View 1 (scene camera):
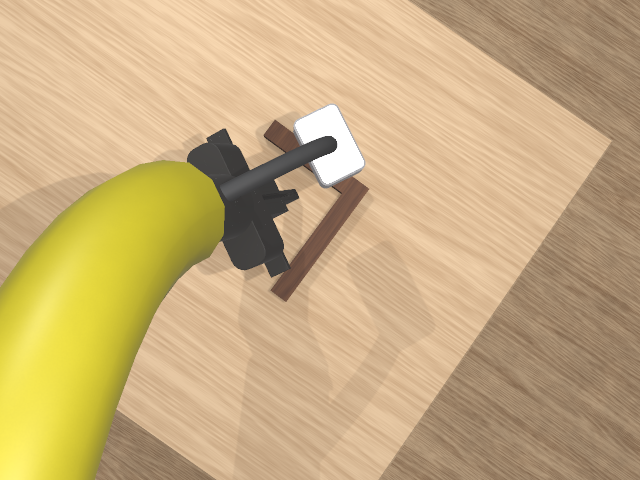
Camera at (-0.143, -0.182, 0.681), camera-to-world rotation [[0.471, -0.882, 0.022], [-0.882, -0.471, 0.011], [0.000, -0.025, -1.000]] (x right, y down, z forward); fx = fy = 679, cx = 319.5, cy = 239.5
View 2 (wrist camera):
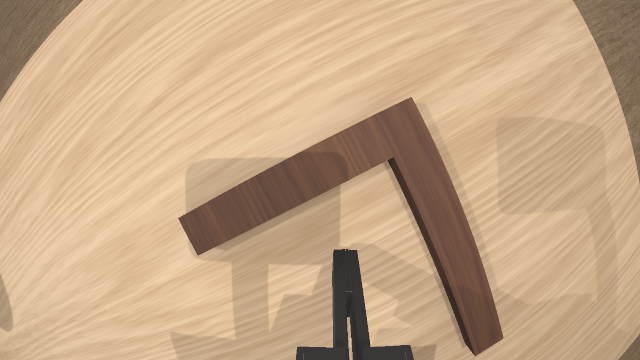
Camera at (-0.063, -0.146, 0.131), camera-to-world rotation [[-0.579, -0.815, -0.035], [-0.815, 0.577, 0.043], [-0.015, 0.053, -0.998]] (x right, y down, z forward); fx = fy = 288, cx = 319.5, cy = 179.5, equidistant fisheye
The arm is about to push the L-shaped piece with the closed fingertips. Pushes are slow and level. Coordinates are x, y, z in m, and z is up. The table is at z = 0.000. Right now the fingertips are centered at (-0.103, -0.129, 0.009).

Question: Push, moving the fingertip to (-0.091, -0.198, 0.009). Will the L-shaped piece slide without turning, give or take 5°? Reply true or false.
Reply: true
